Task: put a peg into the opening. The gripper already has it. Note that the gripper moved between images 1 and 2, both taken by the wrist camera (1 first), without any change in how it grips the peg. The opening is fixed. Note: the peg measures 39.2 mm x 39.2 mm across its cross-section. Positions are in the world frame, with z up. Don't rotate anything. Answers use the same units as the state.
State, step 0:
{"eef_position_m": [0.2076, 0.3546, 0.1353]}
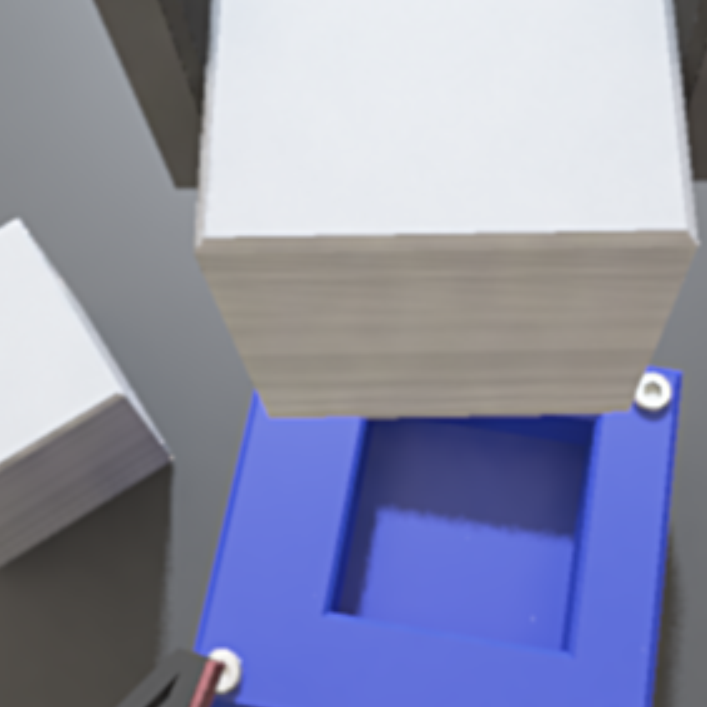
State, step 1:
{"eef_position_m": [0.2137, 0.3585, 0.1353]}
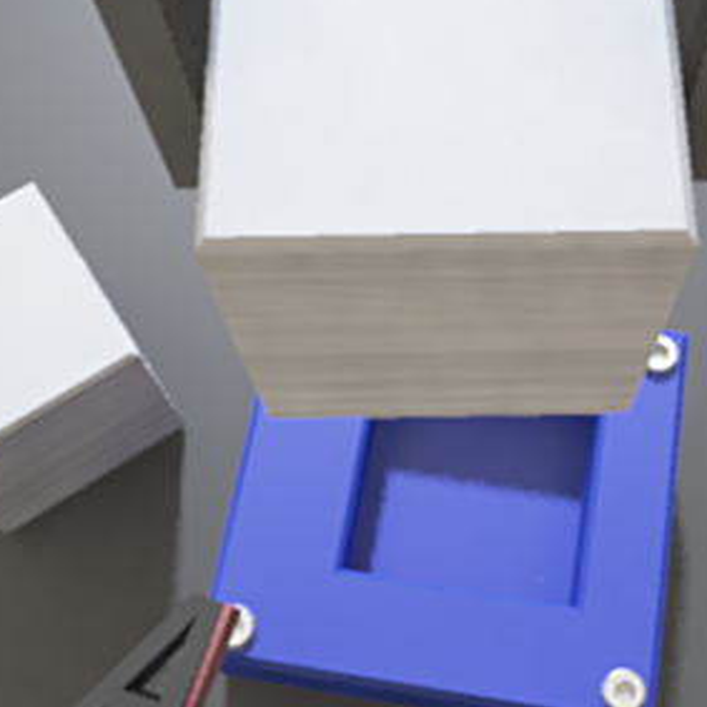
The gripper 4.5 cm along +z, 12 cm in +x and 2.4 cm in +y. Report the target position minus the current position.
[0.1200, 0.0240, 0.0450]
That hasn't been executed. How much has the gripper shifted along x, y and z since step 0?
[0.0061, 0.0039, 0.0000]
